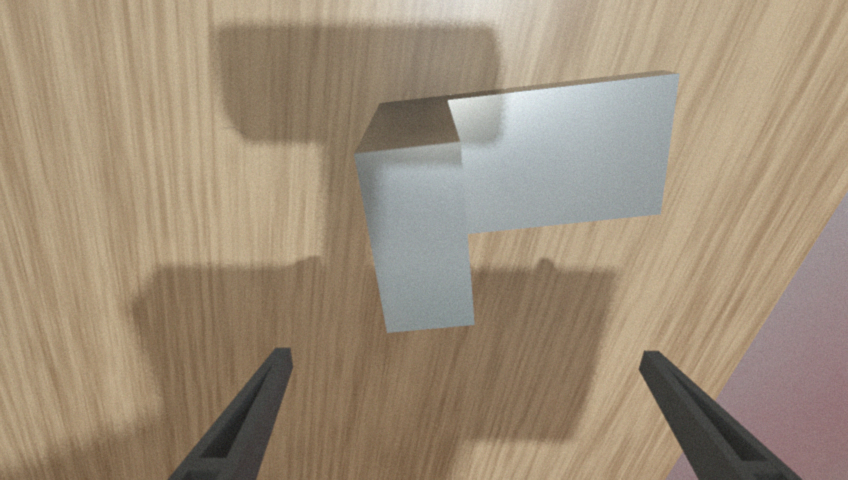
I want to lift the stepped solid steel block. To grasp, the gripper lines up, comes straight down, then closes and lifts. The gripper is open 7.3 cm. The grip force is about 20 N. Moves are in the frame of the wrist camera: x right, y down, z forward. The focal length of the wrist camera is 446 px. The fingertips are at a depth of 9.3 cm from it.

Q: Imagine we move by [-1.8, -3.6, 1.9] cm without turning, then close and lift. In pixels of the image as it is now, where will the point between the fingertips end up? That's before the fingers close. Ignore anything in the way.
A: [389, 194]

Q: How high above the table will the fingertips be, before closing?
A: 3.3 cm

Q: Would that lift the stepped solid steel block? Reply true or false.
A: true

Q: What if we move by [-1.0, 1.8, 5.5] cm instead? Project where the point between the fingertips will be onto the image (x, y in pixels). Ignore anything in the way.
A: [422, 370]

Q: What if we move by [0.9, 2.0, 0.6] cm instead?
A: [503, 441]
